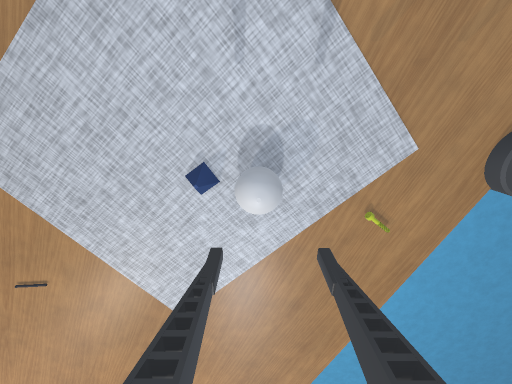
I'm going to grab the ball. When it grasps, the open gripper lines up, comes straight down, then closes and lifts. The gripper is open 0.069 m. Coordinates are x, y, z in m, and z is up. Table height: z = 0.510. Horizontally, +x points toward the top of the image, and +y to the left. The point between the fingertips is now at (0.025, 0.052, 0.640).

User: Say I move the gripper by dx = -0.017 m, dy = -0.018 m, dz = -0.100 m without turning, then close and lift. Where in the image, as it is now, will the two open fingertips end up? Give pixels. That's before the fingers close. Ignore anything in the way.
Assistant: (251, 212) and (307, 212)

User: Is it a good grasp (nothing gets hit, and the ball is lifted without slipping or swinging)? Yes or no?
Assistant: No
